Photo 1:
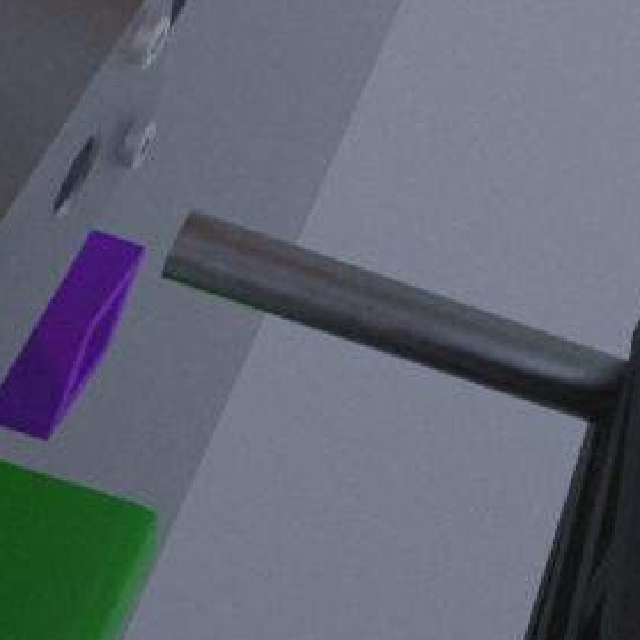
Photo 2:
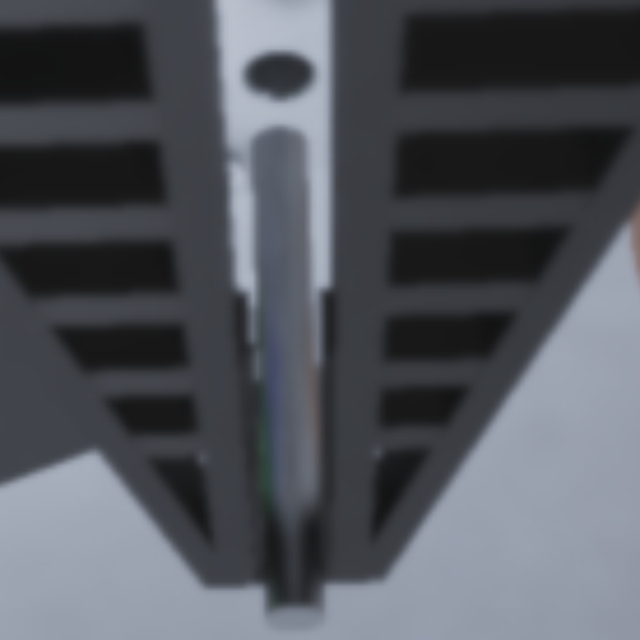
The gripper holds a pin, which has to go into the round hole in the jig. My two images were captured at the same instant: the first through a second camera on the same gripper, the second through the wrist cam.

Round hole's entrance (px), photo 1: (77, 175)
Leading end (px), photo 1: (177, 243)
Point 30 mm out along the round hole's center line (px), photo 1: (455, 306)
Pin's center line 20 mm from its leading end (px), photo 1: (434, 331)
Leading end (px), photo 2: (279, 144)
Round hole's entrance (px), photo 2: (279, 76)
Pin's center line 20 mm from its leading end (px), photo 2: (286, 348)
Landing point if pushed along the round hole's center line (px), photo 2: (276, 55)
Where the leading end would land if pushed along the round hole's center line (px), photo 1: (57, 201)
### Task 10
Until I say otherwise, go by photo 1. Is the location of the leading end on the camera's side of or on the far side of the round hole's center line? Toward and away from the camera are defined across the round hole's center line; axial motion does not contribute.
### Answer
Camera's side
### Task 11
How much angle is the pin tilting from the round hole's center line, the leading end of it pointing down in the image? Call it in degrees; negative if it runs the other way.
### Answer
0
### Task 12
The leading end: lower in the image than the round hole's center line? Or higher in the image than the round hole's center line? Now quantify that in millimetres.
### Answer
2.1 mm lower
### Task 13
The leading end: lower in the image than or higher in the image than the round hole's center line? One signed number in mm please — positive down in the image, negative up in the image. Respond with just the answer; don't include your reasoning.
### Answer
2.1
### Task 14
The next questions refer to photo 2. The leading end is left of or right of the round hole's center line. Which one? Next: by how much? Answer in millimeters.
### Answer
0.2 mm left
